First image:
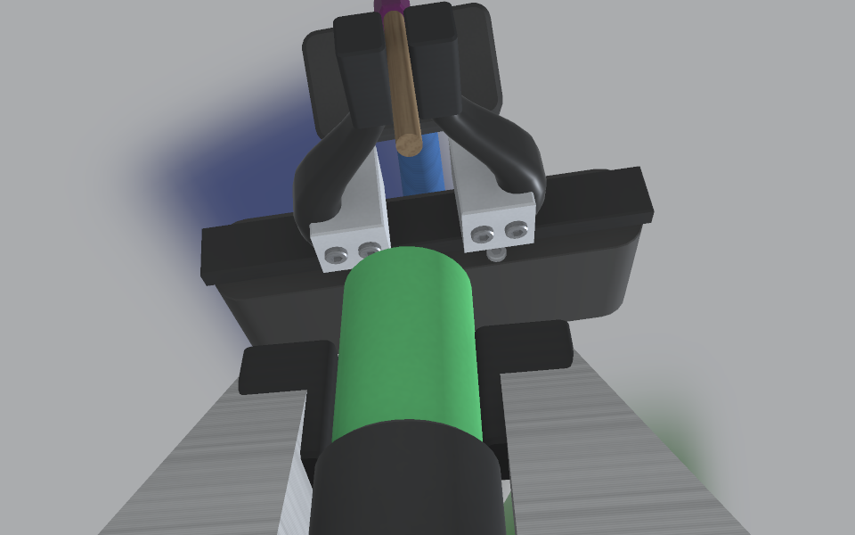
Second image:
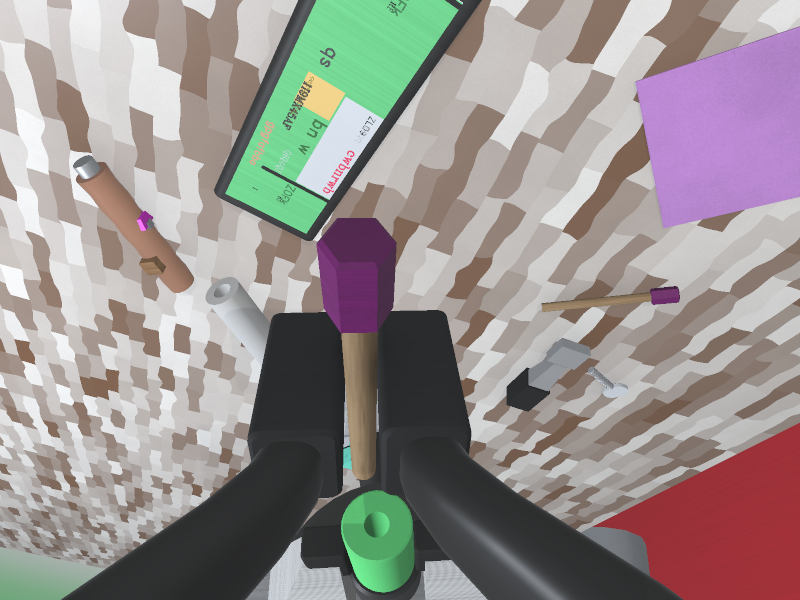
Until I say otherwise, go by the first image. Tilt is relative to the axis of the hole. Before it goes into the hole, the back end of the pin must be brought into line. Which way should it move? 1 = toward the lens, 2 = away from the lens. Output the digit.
1
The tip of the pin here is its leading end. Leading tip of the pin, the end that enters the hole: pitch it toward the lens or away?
Away
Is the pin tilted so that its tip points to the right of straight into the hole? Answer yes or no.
yes
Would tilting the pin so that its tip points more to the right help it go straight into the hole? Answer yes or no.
no
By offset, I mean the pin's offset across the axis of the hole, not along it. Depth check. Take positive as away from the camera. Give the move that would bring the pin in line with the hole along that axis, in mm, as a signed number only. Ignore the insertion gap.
-1.5
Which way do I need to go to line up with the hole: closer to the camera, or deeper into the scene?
Closer to the camera.
